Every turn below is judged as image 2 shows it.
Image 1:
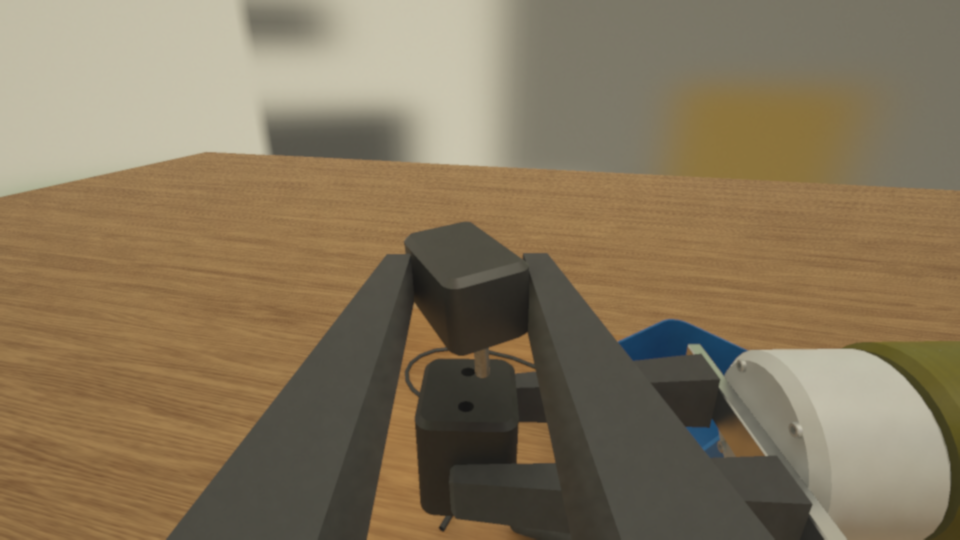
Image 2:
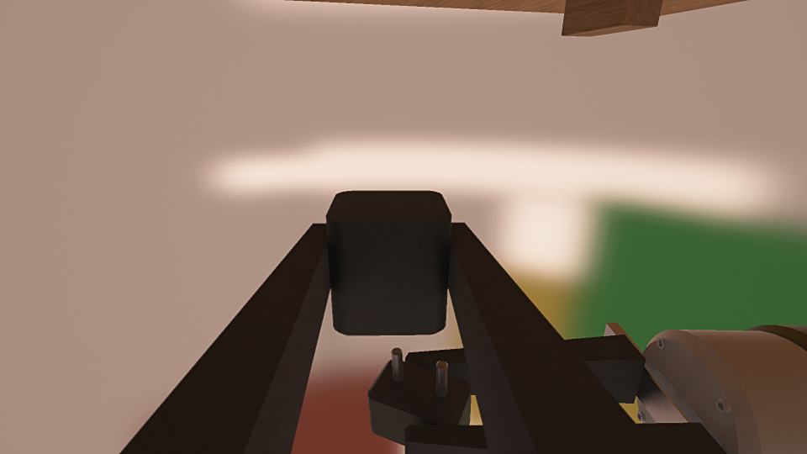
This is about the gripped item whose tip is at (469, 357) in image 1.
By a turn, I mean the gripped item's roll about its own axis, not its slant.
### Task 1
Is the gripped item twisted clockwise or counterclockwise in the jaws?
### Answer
Clockwise

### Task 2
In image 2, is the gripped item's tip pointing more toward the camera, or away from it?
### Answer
Toward

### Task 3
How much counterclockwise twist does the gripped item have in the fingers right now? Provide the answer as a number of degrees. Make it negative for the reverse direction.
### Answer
-24
